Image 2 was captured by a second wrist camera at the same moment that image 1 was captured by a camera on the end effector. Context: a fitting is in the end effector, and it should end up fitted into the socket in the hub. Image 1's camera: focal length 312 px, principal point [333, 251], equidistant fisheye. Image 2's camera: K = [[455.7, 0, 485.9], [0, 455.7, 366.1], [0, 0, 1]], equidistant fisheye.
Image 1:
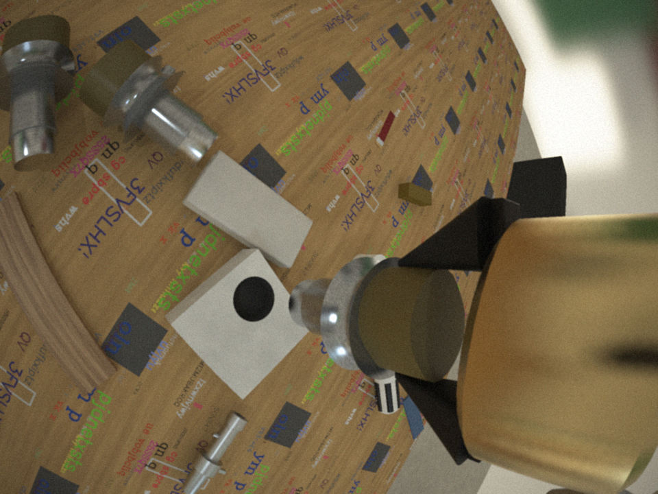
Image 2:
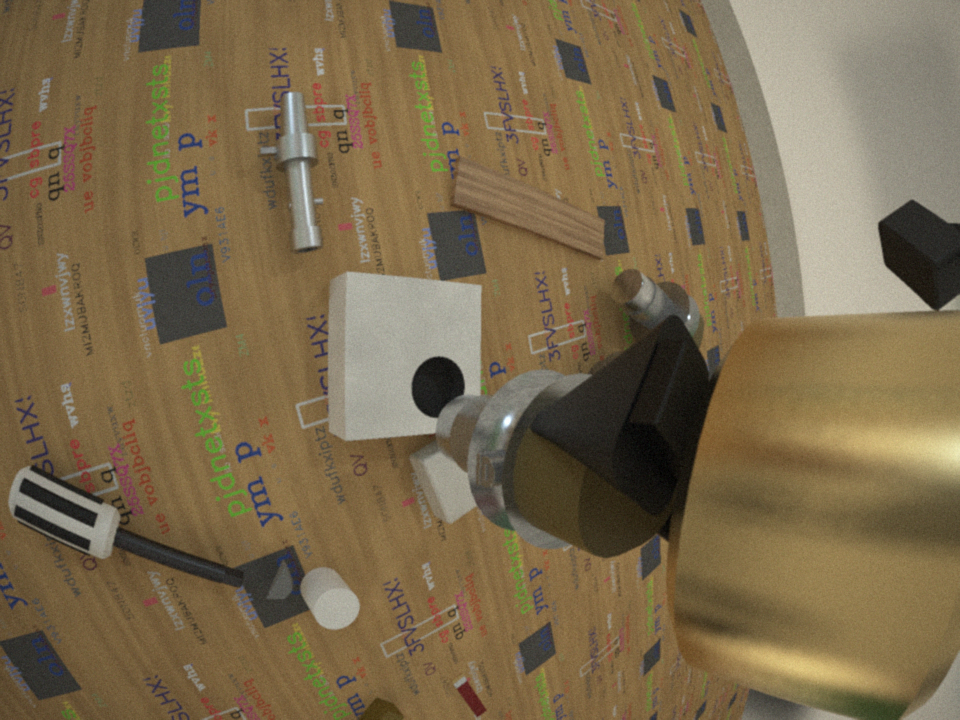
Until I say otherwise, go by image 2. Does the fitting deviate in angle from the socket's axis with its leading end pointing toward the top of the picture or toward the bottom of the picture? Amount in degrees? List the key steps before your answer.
Leading end at [464, 428]
50 mm back along its center line: [542, 454]
If it were straight, that would be at [545, 447]
The difference has a component of 6.5 px toward the bottom of the picture
At about 2.89 px/mm, that's 6.5 / 2.89 = 2.2 mm
Its rear end leans asin(2.2 / 50) = 3° that way, so its leading end points toward the top of the picture
Final answer: Up, 3 degrees
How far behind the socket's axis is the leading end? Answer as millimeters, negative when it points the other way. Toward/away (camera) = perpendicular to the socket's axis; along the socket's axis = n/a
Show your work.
Image 2: leading end at [464, 428], socket at [439, 387]
Image 1: leading end at [307, 303], socket at [254, 299]
Let g be the gap along the axis, d the offset away from image 2's camera, and s the offset downward in image 2
s ≈ 16.9 mm
In image 2 it looks 13.1 mm out along the axis: 0.51 g + 0.86 d - 0.06 s = 13.1
In image 1 it looks 32.1 mm out along the axis: 0.43 g - 0.64 d + 0.64 s = 32.1
Solving: g = 39.3 mm, d = -6.9 mm
Final answer: -6.9
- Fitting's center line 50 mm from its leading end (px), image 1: [368, 315]
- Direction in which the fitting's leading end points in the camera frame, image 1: [-0.66, 0.01, 0.75]
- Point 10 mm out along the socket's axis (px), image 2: [449, 388]
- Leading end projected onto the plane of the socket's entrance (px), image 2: [421, 417]
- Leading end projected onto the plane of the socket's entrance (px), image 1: [277, 296]
